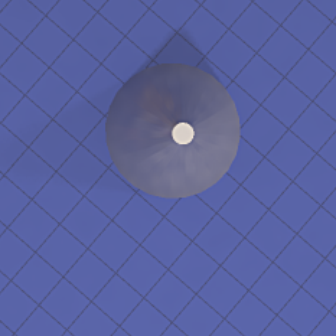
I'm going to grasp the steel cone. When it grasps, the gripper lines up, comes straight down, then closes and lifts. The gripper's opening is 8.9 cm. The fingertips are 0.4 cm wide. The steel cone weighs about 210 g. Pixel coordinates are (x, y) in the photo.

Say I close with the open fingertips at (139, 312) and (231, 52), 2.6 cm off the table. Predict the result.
It slips out as the fingers close.
